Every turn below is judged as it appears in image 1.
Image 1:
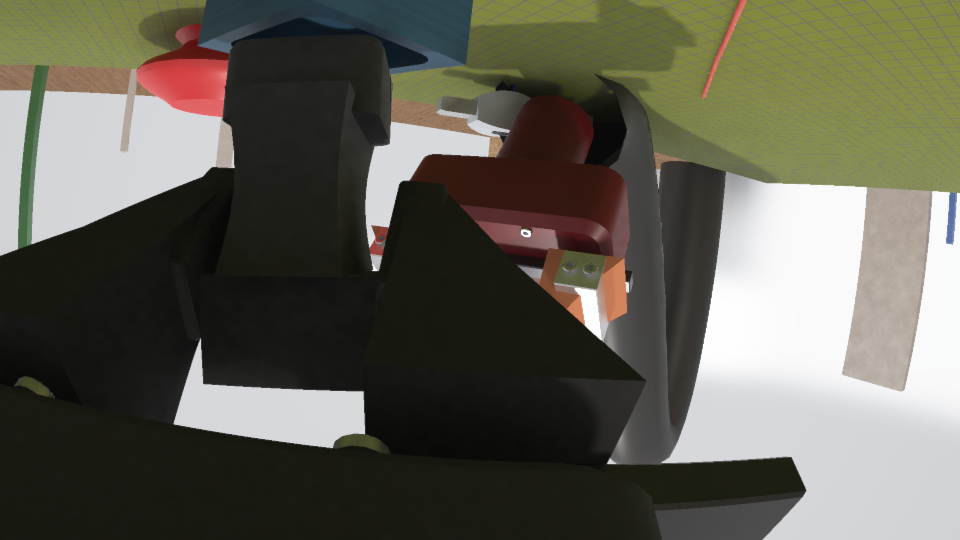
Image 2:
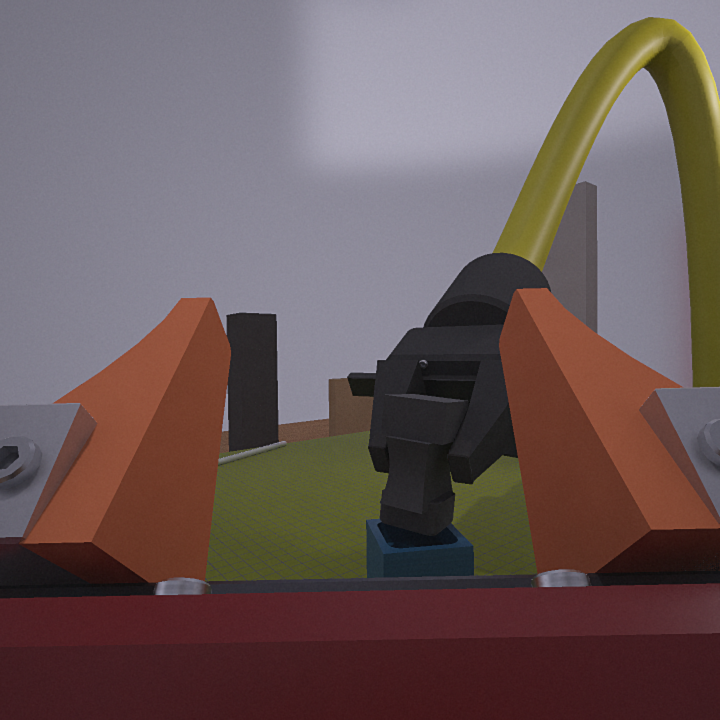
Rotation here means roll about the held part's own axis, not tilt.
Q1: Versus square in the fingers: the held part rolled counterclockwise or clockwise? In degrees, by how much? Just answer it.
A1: 0 degrees
